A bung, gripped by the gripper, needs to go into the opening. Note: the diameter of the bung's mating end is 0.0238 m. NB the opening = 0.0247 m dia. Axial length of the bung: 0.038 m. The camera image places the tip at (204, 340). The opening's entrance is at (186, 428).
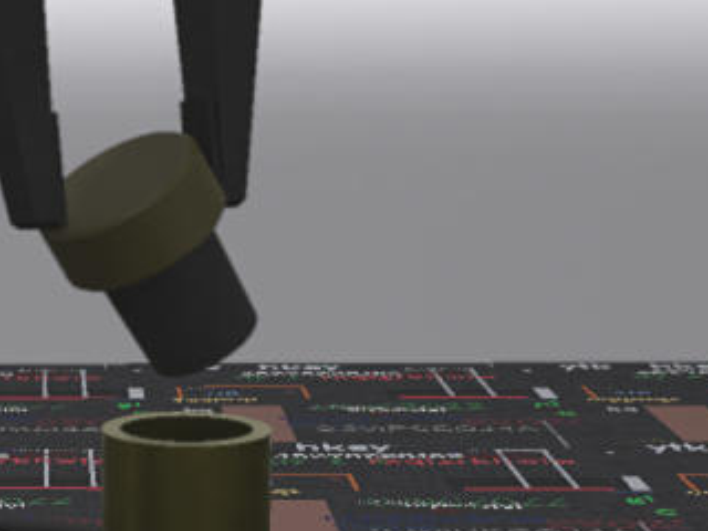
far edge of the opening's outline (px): (186, 415)
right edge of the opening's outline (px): (253, 429)
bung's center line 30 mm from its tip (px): (133, 216)
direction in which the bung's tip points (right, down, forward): [0.51, 0.77, 0.39]
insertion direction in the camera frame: [0.02, 0.98, 0.20]
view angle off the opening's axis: 78 deg
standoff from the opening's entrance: 12.9 mm
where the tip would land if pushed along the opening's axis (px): (203, 406)
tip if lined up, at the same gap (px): (187, 359)
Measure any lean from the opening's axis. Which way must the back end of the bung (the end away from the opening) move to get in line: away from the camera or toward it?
Away from the camera
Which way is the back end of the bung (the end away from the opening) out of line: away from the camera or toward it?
Toward it
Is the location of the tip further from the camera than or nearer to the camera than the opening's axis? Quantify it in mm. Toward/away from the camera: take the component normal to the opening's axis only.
further, 21.3 mm
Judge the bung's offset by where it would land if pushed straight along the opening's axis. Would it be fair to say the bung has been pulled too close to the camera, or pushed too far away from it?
pushed
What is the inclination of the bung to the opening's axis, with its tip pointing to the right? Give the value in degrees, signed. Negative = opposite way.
+27
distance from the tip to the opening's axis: 21.5 mm
